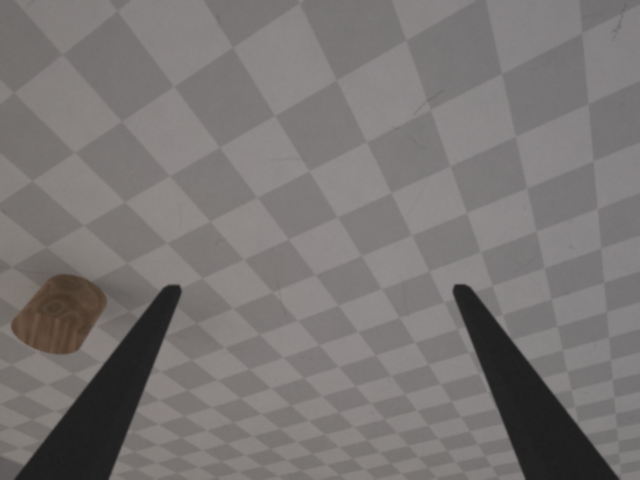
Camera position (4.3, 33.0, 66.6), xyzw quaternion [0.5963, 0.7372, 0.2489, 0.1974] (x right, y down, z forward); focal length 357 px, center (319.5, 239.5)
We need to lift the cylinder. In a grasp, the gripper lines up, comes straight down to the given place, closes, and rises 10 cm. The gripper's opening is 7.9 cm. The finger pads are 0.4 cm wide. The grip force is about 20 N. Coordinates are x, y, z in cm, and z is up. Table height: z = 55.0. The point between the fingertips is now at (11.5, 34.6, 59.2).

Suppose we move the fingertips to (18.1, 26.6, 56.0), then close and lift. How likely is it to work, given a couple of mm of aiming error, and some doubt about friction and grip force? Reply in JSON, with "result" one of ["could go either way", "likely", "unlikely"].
{"result": "could go either way"}

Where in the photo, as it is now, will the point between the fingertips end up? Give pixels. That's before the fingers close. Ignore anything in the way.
(110, 315)

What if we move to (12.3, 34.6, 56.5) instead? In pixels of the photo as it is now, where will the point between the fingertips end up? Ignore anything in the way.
(313, 250)

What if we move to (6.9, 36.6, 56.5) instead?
(420, 115)

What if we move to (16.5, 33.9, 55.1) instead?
(281, 299)
